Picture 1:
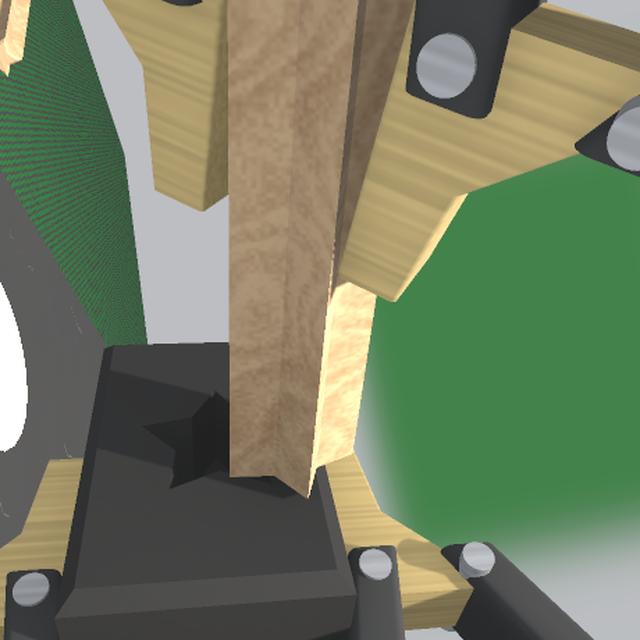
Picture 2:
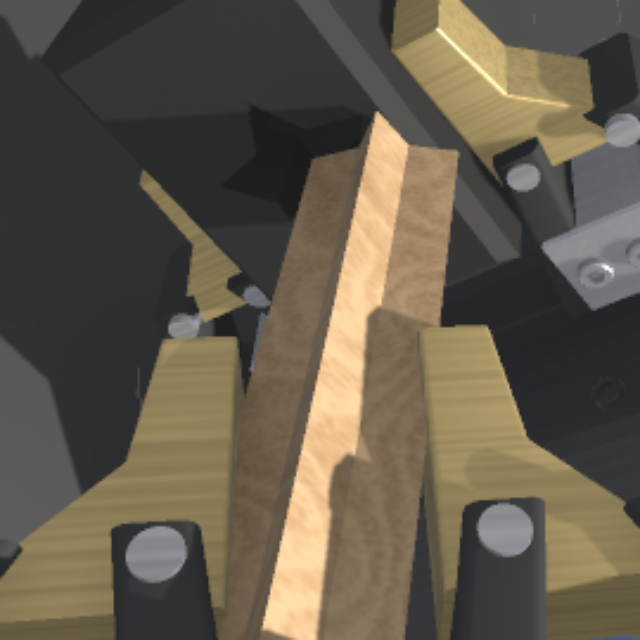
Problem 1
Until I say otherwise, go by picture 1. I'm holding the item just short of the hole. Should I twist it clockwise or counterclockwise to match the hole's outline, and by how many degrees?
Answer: Counterclockwise, 26 degrees.

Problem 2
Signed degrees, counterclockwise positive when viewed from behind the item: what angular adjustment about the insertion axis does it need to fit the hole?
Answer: +26

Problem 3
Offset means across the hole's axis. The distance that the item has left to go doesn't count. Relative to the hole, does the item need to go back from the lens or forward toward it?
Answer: Back from the lens, 4 mm.

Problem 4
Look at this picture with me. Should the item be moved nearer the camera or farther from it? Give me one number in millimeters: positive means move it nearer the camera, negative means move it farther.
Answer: -4 mm

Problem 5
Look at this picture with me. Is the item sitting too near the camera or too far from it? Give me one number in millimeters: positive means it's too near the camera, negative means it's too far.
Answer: +4 mm

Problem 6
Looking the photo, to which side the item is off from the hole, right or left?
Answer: Right

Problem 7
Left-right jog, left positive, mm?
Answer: 10 mm

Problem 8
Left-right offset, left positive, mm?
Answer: -10 mm
